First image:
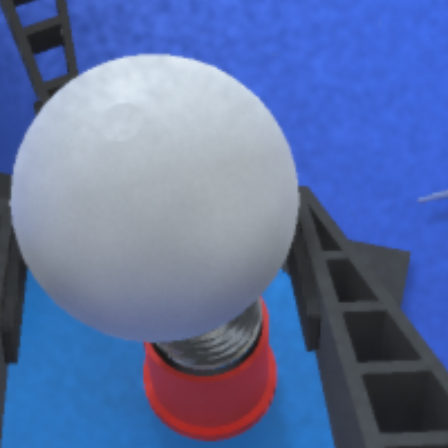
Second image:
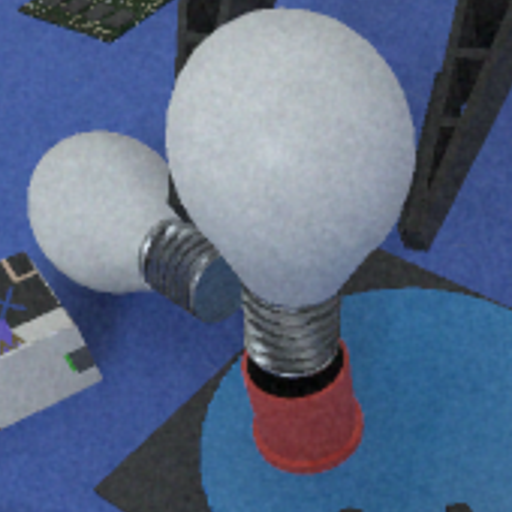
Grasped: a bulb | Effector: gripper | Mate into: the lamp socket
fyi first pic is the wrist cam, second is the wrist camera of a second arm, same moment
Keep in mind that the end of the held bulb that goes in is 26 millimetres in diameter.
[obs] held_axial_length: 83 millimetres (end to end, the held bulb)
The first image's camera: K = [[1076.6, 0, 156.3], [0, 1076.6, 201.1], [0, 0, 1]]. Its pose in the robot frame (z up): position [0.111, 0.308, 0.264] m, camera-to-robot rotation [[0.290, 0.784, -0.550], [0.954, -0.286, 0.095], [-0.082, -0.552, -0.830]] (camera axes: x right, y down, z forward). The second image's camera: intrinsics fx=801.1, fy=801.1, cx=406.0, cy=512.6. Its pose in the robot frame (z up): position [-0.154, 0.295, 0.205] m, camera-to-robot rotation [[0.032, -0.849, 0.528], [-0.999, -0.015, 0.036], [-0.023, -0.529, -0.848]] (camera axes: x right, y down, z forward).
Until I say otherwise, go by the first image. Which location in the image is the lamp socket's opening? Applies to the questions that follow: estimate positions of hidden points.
[204, 322]
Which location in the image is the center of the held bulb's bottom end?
[207, 319]
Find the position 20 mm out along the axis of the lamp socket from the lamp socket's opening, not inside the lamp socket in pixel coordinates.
[200, 280]
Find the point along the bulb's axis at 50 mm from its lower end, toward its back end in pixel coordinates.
[162, 217]
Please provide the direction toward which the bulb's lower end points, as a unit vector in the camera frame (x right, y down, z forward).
[0.21, 0.48, 0.85]
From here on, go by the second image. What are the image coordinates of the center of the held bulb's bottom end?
[292, 345]
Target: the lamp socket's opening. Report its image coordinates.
[295, 360]
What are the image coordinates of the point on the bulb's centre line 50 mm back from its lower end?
[293, 182]
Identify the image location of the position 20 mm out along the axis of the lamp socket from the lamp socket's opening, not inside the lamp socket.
[284, 307]
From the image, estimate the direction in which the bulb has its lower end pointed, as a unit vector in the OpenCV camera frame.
[-0.12, 0.55, 0.83]
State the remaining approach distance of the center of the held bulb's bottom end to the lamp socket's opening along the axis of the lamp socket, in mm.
4.5 mm
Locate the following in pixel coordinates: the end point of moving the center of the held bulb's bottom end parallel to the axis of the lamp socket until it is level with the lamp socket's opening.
[294, 356]
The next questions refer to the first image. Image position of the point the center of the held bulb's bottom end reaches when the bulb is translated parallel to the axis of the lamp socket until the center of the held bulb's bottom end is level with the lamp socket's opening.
[208, 328]
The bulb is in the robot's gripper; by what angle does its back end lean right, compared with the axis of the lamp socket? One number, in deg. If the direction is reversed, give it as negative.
-7.6
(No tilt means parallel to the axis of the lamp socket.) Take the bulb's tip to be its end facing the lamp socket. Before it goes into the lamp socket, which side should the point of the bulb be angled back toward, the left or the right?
It should be angled back toward the left.
